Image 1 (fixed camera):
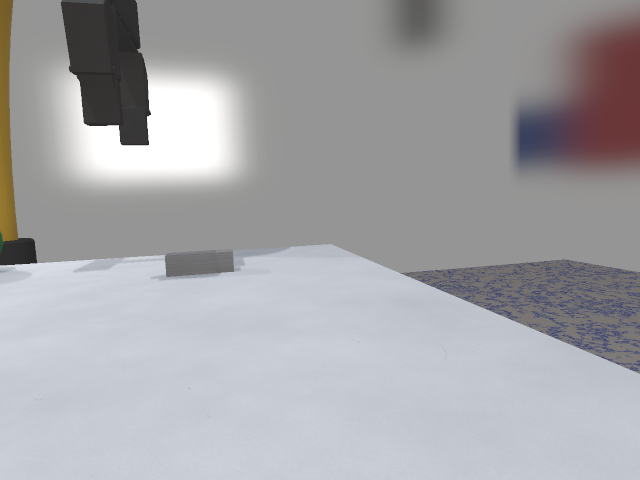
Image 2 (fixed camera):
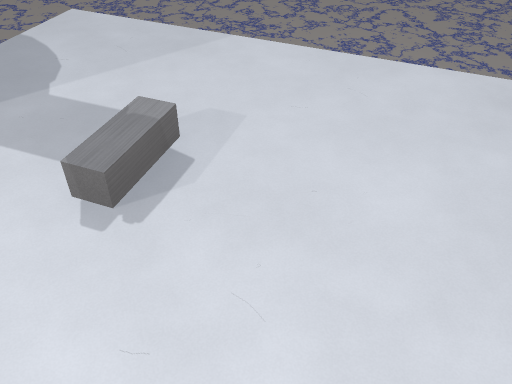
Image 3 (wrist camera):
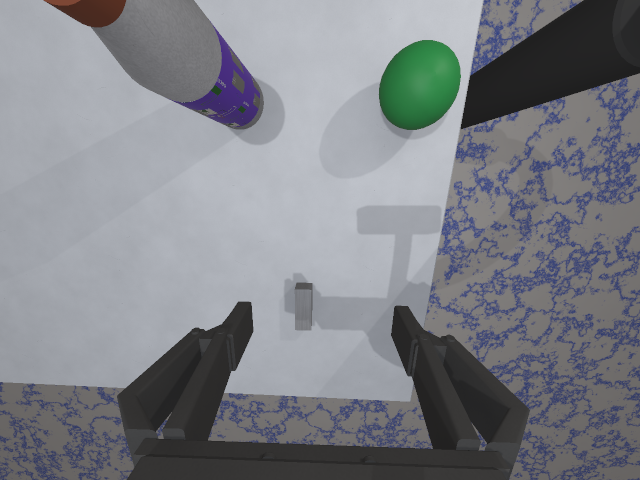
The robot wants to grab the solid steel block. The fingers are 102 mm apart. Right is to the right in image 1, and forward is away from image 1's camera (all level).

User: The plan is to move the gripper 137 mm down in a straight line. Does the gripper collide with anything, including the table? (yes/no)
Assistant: yes
